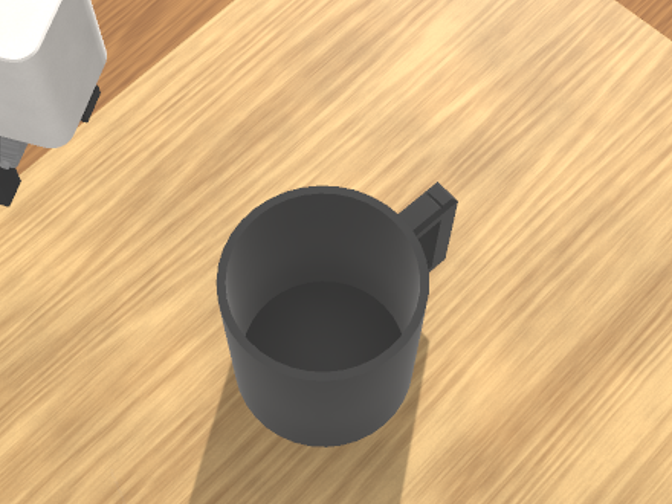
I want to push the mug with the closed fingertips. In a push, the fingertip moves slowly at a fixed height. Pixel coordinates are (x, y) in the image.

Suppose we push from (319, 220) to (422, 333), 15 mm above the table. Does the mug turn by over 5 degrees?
Yes
